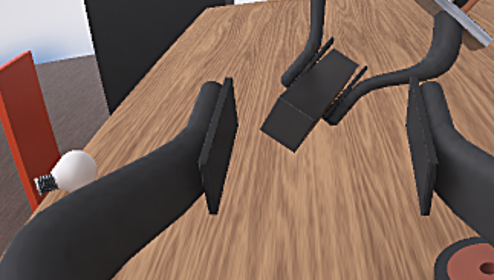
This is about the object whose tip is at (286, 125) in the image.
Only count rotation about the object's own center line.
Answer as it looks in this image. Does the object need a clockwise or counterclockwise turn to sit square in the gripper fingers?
Clockwise
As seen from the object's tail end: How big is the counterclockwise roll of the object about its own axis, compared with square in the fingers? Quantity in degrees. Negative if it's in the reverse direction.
-7
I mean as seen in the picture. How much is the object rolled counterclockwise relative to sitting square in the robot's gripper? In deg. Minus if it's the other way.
+7
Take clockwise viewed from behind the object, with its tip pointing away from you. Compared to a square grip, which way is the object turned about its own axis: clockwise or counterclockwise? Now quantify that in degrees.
Clockwise, 7 degrees
